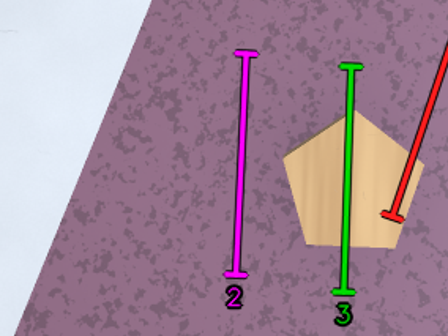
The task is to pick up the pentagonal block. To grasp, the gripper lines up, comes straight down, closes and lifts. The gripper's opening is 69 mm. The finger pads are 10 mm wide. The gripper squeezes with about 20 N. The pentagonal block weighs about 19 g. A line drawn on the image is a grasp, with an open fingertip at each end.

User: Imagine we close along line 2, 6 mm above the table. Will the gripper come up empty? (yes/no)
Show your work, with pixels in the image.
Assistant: Open fingertips: (235, 274) and (246, 53)
Way in: clear.
Between the pads: nothing. They close 8 mm to the side of it.
Answer: yes
